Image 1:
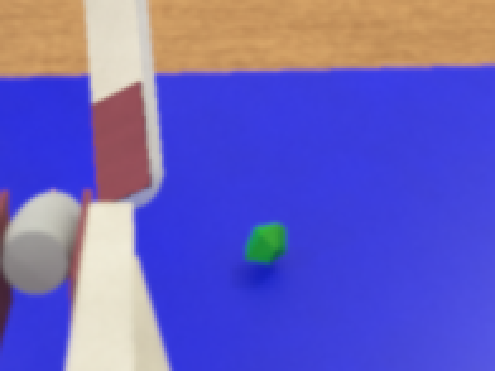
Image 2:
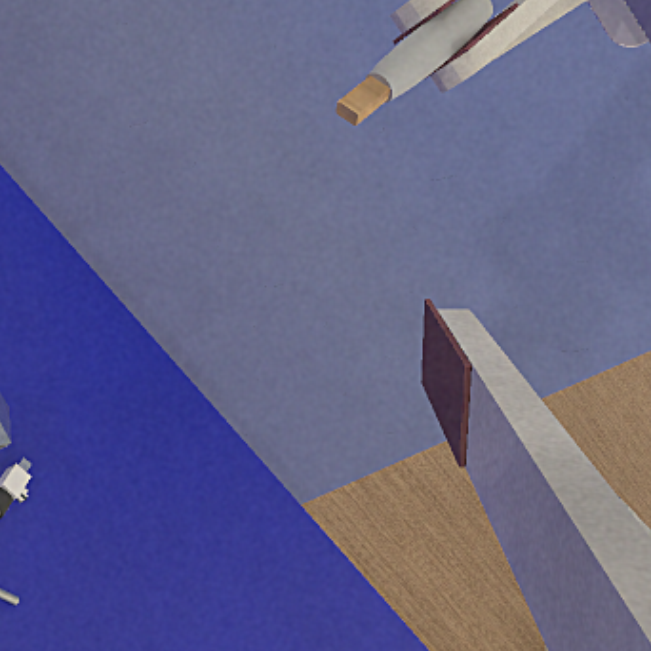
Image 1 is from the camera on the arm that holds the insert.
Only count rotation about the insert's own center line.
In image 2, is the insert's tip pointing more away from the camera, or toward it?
toward
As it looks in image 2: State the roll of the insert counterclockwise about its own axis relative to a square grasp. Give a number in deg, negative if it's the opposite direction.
31.5
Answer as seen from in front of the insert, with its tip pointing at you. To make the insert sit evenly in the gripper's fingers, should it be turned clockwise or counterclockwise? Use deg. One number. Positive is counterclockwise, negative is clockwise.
-31.5
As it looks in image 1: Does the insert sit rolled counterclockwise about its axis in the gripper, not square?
no
